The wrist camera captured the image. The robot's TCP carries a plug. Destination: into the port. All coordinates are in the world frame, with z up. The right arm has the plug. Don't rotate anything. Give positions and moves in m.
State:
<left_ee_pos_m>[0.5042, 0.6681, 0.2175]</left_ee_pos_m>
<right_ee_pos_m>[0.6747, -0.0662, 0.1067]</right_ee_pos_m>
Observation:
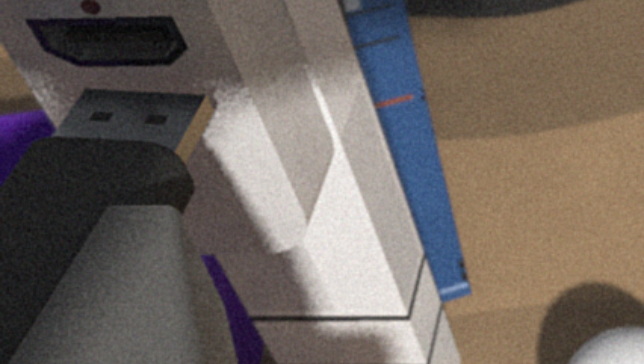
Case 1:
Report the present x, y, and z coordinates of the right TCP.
[0.6747, -0.0662, 0.1067]
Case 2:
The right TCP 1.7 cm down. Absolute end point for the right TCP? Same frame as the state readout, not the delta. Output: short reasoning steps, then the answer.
Now at [0.6747, -0.0662, 0.1067]
Move by [0.0000, 0.0000, -0.0170]
x: 0.6747 + 0.0000 = 0.6747
y: -0.0662 + 0.0000 = -0.0662
z: 0.1067 - 0.0170 = 0.0897
Answer: [0.6747, -0.0662, 0.0897]
